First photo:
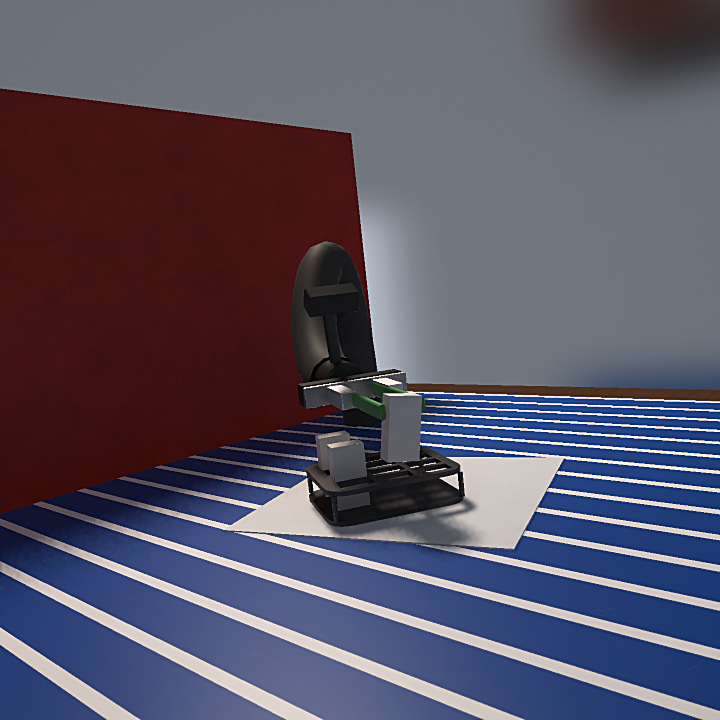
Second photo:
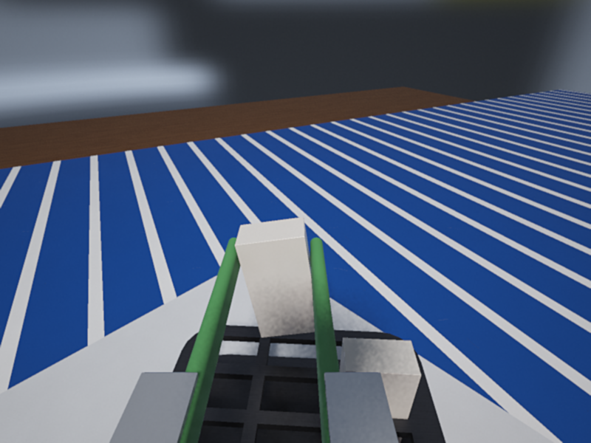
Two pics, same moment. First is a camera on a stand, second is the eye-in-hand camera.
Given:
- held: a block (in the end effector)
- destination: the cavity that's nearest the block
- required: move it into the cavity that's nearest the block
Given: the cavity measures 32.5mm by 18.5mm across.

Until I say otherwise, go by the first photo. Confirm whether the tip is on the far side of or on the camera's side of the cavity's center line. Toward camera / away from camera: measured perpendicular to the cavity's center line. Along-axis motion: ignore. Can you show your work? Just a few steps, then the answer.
The first photo: tip at (399, 459), cavity at (395, 475)
The second photo: tip at (290, 322), cavity at (296, 352)
Let g be the gap along the axis, d the offset away from the first photo's camera, and s the offset to the right in the first photo
s ≈ 5.9 mm
In the first photo it looks 14.3 mm out along the axis: 0.96 g + 0.28 d = 14.3
In the second photo it looks 15.9 mm out along the axis: 0.61 g - 0.74 d + 0.29 s = 15.9
Solving: g = 16.5 mm, d = -5.6 mm
So: Camera's side
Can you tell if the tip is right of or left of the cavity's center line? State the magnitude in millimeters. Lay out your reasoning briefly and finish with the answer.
Tip at (399, 459), cavity at (395, 475)
Gap along the axis ≈ 16.5 mm
Pushed straight in, it lands at (401, 476)
Its miss has a component of 6.3 px right
Scale that way ≈ 1.07 px/mm
Offset = 6.3 / 1.07 = 5.9 mm
So: Right, 5.9 mm
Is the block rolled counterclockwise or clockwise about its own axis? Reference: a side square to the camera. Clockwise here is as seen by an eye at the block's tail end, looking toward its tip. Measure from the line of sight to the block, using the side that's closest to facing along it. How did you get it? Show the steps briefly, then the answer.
Across its tip, its midline runs from (383, 460) to (415, 458)
Square to the camera, that would run from (382, 458) to (416, 460)
So it's rolled about 24° counterclockwise
So: Counterclockwise
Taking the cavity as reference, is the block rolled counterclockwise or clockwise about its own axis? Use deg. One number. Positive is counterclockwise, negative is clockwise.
+3
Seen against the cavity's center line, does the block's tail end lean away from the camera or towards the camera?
Away
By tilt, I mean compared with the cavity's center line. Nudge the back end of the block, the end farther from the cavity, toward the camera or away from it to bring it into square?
Toward the camera
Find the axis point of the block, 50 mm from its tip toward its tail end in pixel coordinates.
(401, 406)
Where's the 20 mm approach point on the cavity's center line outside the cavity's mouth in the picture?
(392, 455)
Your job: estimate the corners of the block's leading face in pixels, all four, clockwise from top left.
(380, 458), (411, 456), (419, 460), (387, 462)
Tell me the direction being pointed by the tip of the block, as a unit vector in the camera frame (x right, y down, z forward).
[-0.03, 1.00, 0.07]
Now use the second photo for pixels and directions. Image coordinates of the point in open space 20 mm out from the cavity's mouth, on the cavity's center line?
(296, 328)
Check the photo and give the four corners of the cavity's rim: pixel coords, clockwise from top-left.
(270, 337), (325, 340), (325, 368), (266, 365)
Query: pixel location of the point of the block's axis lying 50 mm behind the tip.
(274, 249)
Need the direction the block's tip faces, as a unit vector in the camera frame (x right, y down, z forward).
[0.15, 0.86, 0.49]
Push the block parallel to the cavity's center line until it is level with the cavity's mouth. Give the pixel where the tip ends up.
(290, 341)
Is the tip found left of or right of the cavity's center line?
Left
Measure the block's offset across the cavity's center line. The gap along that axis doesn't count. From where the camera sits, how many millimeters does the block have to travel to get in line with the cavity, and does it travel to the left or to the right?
3.3 mm, to the right
